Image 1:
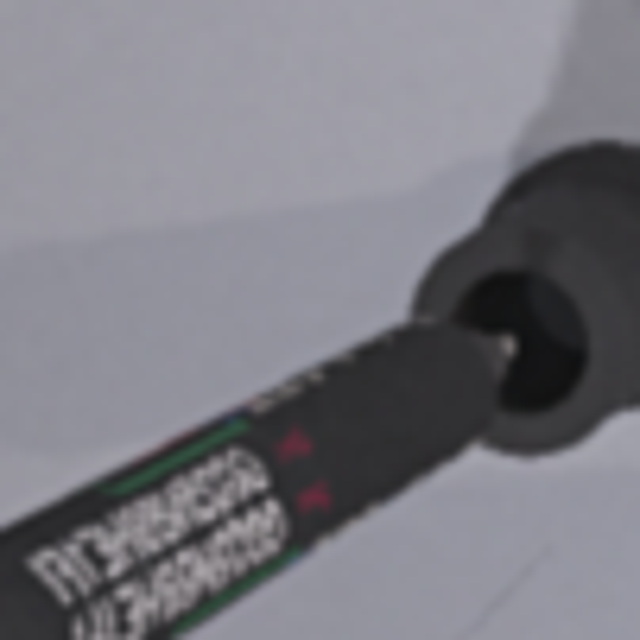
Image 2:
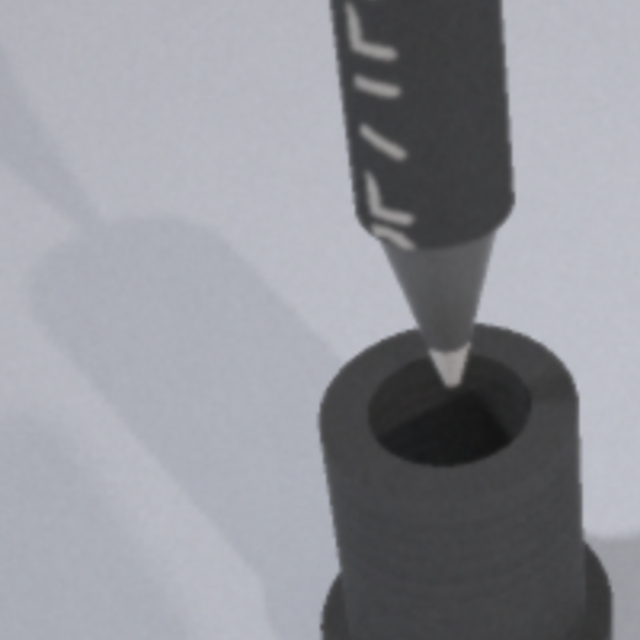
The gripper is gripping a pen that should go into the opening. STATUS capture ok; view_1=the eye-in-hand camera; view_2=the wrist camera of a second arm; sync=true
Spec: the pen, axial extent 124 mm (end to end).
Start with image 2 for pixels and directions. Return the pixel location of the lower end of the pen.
(452, 381)

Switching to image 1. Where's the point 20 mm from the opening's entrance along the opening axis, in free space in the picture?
(430, 410)

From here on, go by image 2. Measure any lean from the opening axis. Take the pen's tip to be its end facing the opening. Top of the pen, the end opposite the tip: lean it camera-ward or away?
Camera-ward

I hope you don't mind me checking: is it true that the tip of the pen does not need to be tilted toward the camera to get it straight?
Yes

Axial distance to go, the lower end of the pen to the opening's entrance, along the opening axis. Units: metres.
0.002 m

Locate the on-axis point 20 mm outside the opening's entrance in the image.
(428, 175)

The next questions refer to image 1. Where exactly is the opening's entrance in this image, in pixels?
(518, 342)

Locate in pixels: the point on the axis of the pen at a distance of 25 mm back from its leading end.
(370, 424)

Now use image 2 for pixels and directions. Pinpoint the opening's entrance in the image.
(450, 408)

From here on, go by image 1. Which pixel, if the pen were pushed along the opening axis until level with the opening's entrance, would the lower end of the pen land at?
(517, 337)

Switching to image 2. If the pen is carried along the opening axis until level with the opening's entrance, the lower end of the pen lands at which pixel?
(454, 406)

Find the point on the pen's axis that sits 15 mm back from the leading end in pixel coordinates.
(434, 197)

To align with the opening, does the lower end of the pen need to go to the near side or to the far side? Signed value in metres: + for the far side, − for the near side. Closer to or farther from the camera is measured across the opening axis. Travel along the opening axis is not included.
0.000

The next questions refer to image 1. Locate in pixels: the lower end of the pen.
(508, 345)

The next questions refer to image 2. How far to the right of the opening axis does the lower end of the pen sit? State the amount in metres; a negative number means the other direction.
0.000
